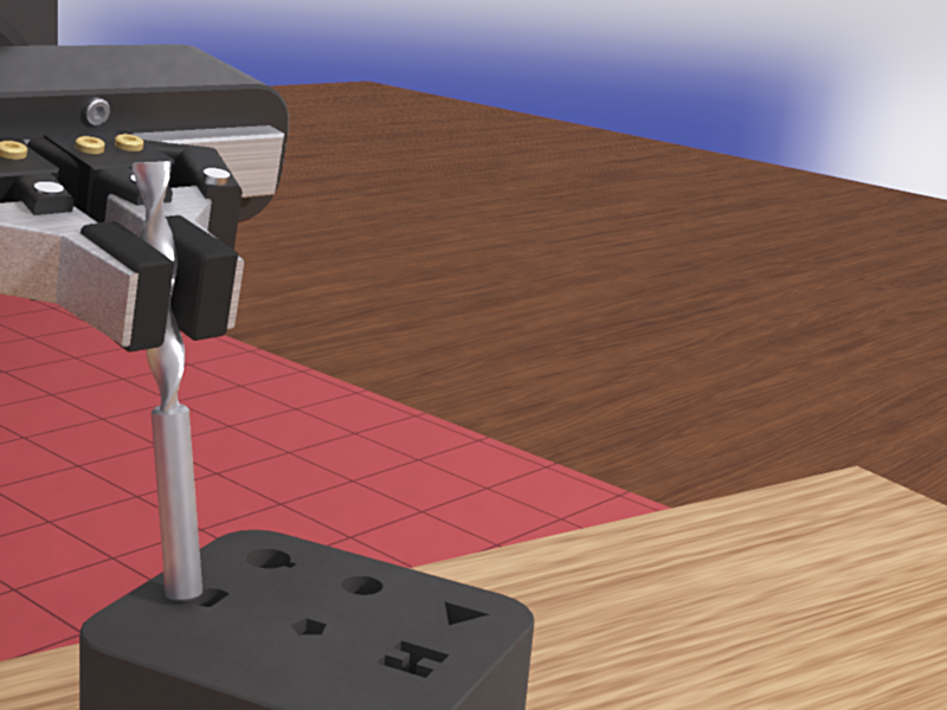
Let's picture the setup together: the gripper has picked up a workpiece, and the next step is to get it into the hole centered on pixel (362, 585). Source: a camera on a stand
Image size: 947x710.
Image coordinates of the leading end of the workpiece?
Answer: [184, 596]
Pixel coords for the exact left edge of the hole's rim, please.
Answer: [340, 584]
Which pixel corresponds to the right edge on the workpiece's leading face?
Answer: [199, 595]
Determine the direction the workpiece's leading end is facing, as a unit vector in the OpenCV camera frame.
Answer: [0.04, 0.98, 0.18]
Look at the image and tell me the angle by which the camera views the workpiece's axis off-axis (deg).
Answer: 71.2°
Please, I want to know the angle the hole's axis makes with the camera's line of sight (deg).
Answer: 63.7°
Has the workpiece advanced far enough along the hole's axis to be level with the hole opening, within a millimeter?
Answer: yes
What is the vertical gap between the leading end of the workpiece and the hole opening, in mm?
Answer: 1 mm
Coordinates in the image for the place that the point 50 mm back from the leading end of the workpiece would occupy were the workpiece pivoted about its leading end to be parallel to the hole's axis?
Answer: [192, 312]
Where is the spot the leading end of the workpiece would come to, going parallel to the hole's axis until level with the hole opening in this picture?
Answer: [184, 600]
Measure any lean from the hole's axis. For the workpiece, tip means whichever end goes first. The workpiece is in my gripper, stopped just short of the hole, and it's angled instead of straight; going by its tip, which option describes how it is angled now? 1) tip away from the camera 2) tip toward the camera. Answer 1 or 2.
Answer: 2
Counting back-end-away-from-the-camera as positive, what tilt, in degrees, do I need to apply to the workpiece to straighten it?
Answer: -7.6 degrees
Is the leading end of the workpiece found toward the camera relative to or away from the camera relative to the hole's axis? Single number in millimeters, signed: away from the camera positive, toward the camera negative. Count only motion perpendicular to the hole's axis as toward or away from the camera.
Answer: -8
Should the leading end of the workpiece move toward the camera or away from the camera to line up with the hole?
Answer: away
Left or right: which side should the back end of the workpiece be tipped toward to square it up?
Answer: Right
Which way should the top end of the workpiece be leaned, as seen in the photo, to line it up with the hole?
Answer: Right
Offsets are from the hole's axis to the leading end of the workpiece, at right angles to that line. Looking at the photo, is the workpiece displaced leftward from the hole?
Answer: Yes
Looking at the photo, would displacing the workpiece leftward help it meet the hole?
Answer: No
